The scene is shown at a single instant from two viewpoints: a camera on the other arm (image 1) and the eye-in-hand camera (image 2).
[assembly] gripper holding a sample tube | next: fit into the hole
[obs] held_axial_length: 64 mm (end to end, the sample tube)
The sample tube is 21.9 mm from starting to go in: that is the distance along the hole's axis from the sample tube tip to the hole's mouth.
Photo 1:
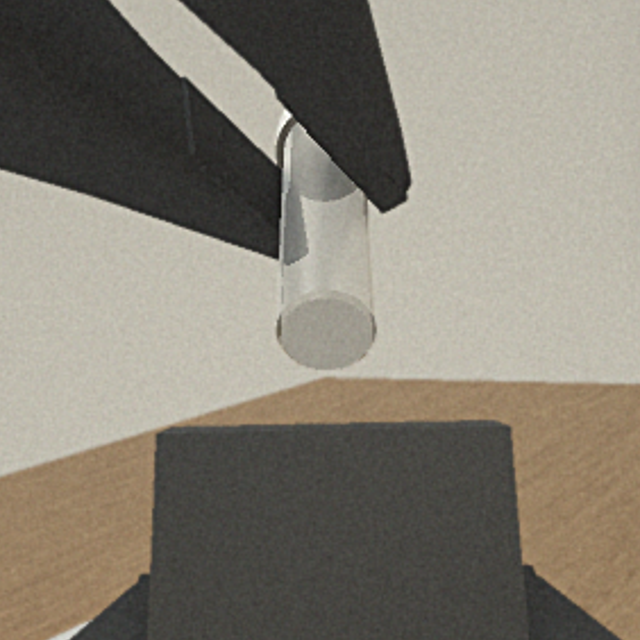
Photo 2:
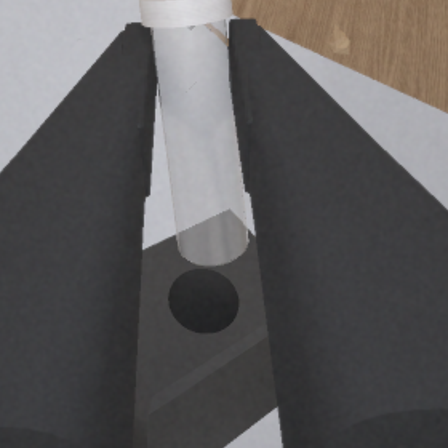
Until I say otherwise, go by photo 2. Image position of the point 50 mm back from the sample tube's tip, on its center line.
(191, 51)

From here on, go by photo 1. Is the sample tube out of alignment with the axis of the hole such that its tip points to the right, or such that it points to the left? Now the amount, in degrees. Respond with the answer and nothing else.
0°

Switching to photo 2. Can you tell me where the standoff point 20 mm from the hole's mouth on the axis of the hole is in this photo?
(209, 246)

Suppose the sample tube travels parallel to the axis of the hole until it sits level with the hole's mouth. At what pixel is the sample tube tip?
(206, 304)

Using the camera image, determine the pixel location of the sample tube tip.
(213, 245)

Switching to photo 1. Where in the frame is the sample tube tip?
(326, 336)

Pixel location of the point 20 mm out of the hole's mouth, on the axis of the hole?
(327, 350)

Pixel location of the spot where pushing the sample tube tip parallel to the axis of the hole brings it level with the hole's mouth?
(328, 453)

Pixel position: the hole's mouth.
(330, 457)

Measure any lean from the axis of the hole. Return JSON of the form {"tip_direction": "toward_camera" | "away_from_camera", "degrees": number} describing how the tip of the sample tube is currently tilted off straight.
{"tip_direction": "toward_camera", "degrees": 19}

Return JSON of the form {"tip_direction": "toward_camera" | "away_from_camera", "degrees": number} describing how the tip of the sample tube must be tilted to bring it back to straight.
{"tip_direction": "away_from_camera", "degrees": 19}

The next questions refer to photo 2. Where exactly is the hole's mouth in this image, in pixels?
(203, 299)

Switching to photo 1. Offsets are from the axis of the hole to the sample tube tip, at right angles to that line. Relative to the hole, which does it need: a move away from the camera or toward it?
away

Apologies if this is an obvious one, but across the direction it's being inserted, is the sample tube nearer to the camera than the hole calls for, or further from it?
nearer
